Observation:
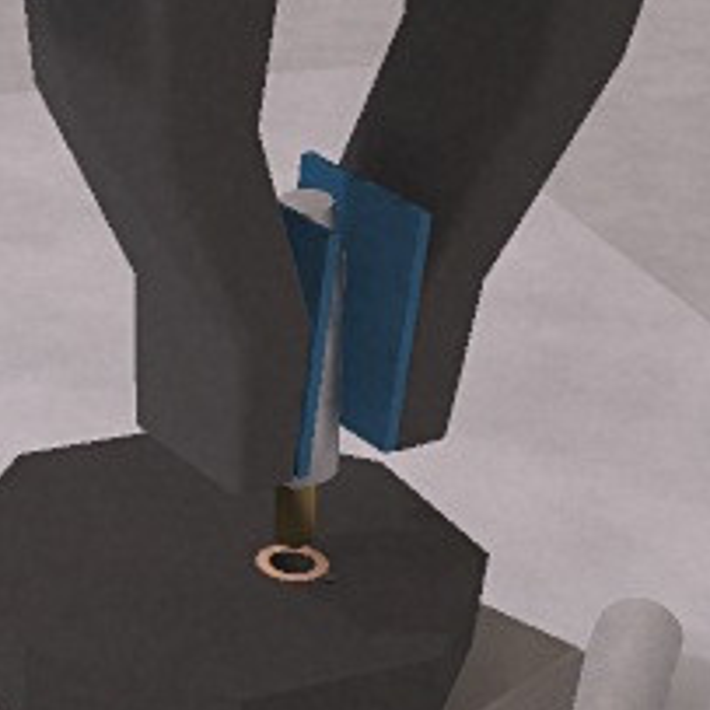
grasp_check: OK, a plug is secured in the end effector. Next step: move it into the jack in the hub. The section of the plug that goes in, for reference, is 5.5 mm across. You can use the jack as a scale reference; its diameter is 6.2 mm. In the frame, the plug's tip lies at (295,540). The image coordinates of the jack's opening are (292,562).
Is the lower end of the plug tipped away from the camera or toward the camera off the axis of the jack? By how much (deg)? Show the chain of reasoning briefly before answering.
If it were straight, the plug would be seen about 61° from end-on
It's seen about 57° from end-on
Its upper end leans 61 - 57 = 4° toward the camera, so its lower end points away from the camera
So: Away, 4°
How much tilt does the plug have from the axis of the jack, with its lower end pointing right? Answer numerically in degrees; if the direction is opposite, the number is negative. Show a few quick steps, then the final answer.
Lower end at (295,540)
30 mm back along its center line: (301,326)
If it were straight, that would be at (323,319)
The difference has a component of 21.5 px left
At about 8.47 px/mm, that's 21.5 / 8.47 = 2.5 mm
Its upper end leans asin(2.5 / 30) = 5° that way, so its lower end points right
So: +5
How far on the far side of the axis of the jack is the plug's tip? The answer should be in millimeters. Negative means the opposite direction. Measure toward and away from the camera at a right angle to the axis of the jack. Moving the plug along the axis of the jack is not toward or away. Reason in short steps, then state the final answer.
Lower end at (295,540), jack at (292,562)
Gap along the axis ≈ 3.2 mm
Pushed straight in, it lands at (292,562)
Its miss has a component of 0.1 px toward the camera
Scale that way ≈ 3.88 px/mm
Offset = 0.1 / 3.88 = 0.0 mm
So: 0.0
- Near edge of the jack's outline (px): (290,574)
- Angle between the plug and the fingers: 7°
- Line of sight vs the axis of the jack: 61°
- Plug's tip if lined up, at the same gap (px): (295,540)
